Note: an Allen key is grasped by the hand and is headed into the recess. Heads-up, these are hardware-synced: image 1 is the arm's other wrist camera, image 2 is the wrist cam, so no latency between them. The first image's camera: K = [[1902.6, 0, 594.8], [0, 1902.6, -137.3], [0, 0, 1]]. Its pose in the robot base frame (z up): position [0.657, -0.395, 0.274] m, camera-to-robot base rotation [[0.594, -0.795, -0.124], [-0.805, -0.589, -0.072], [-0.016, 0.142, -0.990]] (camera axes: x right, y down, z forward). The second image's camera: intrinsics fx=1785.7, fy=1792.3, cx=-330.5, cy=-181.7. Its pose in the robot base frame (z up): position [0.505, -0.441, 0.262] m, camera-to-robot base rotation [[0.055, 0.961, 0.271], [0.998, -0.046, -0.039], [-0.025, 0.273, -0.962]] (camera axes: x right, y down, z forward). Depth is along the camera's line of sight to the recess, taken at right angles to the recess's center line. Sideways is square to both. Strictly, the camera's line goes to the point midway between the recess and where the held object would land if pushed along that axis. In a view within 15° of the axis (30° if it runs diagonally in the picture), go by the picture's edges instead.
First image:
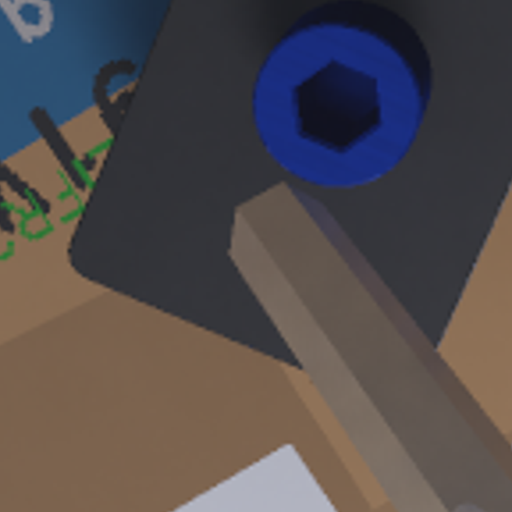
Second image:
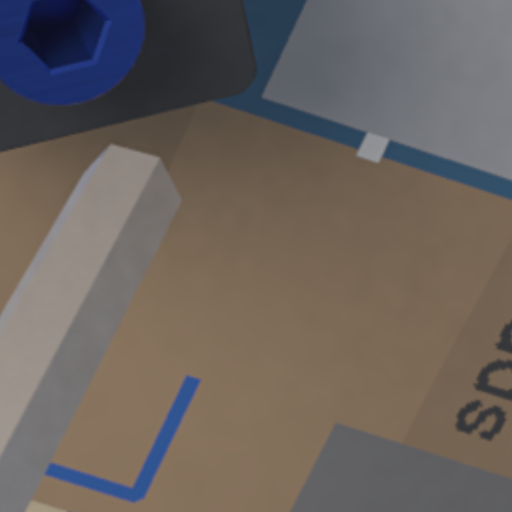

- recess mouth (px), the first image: [336, 106]
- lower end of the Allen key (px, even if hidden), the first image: [273, 226]
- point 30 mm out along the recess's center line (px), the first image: [290, 188]
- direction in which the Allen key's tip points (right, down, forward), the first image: [-0.47, -0.30, 0.83]
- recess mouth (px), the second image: [64, 32]
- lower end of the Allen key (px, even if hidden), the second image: [134, 182]
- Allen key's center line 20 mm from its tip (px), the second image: [66, 306]
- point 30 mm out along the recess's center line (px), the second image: [118, 145]
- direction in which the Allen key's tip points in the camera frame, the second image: [0.50, -0.40, 0.77]
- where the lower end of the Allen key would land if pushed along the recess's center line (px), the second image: [60, 28]
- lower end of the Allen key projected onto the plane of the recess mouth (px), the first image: [336, 112]
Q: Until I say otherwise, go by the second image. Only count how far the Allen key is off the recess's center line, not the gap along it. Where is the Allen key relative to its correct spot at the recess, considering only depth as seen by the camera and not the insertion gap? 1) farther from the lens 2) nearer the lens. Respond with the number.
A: 2
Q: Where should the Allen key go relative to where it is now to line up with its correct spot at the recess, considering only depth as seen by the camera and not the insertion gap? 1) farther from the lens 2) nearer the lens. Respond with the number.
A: 1
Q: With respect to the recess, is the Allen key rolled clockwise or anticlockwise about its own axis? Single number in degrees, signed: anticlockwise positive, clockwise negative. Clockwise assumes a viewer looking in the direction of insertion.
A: -16
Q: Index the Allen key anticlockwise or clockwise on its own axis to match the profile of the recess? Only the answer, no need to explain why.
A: anticlockwise
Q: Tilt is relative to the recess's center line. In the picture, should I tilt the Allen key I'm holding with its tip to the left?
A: Yes
